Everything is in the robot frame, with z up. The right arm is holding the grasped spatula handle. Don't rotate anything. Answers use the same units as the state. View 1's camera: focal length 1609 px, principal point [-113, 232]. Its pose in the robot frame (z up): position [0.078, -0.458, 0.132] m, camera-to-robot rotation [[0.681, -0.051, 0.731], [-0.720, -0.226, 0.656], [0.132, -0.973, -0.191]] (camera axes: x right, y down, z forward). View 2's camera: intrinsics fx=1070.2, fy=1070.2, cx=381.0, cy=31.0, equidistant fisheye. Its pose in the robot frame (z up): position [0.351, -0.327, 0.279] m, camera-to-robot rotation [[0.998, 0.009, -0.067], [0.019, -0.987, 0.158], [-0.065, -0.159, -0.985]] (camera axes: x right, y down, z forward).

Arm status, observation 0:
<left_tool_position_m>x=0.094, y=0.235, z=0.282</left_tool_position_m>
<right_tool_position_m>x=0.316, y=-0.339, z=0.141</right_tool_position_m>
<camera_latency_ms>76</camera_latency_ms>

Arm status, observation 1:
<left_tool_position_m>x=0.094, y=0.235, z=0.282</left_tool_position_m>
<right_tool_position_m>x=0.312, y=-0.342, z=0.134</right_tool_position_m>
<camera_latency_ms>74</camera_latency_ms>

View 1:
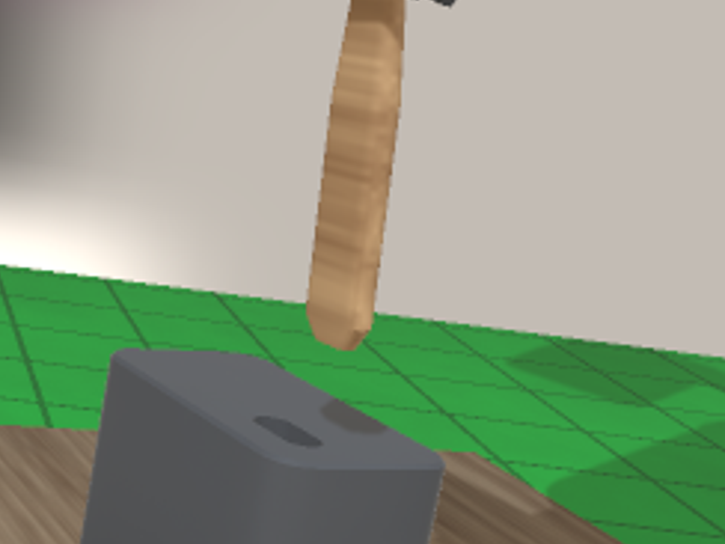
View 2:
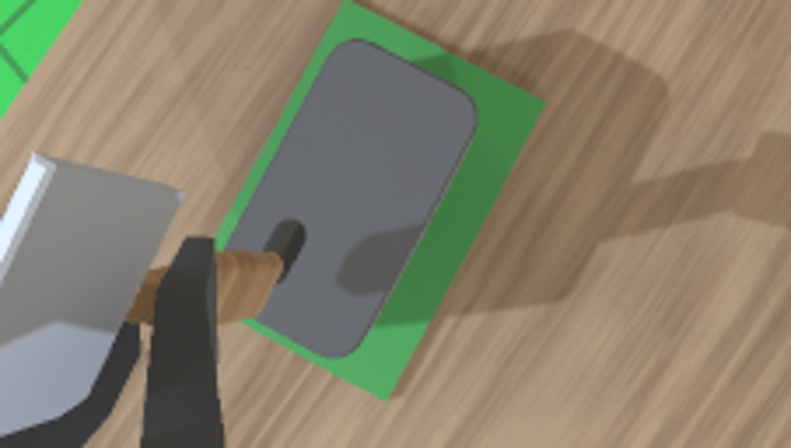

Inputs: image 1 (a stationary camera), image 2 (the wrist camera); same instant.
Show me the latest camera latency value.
74 ms

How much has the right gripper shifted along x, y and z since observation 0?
x=-0.004, y=-0.003, z=-0.007

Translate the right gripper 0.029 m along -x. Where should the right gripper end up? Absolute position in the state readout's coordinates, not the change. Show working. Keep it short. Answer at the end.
Now at x=0.312, y=-0.342, z=0.134
Move by x=-0.029, y=0.000, z=0.000
x: 0.312 - 0.029 = 0.283
y: -0.342 + 0.000 = -0.342
z: 0.134 + 0.000 = 0.134
Answer: x=0.283, y=-0.342, z=0.134

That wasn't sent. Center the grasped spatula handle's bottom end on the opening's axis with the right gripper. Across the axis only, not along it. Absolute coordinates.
x=0.312, y=-0.337, z=0.134
